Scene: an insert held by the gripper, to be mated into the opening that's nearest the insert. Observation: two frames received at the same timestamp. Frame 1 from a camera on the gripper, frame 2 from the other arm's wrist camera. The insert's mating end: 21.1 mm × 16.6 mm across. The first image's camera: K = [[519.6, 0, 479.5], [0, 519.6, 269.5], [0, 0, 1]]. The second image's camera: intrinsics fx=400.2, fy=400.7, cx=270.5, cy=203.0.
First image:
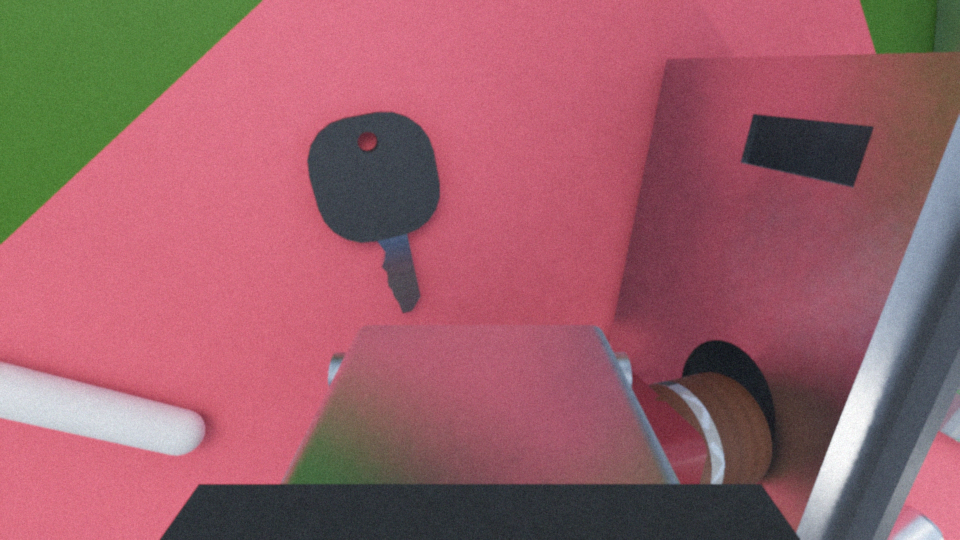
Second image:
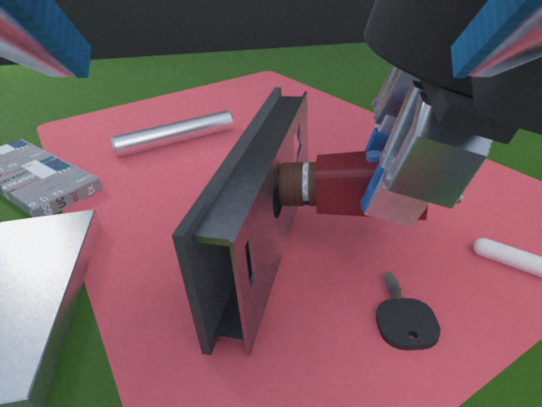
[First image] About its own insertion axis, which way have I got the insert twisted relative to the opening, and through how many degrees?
Clockwise, through 2 degrees.
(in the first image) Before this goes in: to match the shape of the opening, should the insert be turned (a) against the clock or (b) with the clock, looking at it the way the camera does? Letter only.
a
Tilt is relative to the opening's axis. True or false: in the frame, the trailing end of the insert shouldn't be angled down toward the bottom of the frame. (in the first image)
True
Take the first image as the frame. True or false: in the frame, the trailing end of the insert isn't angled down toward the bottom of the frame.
False
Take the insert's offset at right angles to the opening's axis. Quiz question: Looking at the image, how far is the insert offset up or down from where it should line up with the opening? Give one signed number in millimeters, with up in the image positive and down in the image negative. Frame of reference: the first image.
-5 mm
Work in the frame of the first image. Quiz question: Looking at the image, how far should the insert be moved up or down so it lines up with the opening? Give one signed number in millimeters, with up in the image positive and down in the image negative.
+5 mm
